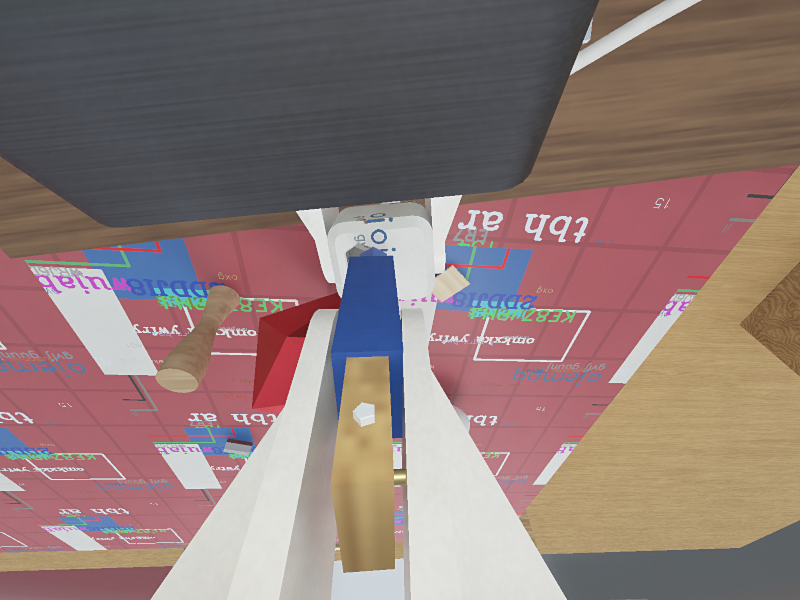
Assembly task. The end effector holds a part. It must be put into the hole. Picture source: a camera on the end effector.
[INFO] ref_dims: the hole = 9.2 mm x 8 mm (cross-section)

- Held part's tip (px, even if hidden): (373, 260)
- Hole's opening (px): (361, 259)
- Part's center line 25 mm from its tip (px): (372, 306)
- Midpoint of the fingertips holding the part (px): (373, 327)
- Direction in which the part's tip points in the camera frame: [-0.06, -0.46, 0.89]
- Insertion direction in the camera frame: [-0.02, -0.46, 0.89]
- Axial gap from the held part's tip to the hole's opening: 0.3 mm
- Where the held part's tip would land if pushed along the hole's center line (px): (373, 260)
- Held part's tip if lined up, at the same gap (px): (361, 260)
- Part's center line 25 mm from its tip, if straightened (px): (367, 307)
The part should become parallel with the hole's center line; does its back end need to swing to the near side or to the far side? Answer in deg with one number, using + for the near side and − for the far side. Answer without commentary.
-1
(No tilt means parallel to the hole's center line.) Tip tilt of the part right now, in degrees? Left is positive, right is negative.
+2°
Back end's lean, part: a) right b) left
a
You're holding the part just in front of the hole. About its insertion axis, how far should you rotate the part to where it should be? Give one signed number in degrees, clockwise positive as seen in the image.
-5°
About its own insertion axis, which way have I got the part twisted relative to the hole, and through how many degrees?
Clockwise, through 5 degrees.
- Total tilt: 3°
